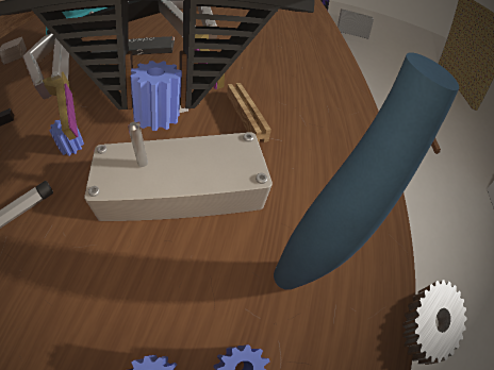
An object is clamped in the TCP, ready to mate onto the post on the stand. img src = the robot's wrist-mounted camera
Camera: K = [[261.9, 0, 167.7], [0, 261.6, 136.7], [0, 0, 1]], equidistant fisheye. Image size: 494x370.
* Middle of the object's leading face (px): (156, 115)

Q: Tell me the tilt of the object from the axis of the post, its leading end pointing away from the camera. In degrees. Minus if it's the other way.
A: 0

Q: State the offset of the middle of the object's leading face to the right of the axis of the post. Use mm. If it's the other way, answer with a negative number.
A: 11.1

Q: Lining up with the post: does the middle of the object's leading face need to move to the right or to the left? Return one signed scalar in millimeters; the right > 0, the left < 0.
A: -11.1
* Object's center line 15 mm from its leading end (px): (155, 87)
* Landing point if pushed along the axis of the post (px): (158, 127)

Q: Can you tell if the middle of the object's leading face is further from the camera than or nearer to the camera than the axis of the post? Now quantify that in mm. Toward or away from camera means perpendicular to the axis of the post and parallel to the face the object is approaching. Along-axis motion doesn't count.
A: 6.1 mm nearer

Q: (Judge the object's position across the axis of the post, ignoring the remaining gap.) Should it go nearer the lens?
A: No
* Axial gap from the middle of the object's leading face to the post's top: 7.0 mm

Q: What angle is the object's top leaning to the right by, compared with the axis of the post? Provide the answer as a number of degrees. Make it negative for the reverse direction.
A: 6
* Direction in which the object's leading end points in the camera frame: [-0.02, 0.74, 0.68]
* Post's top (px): (133, 123)
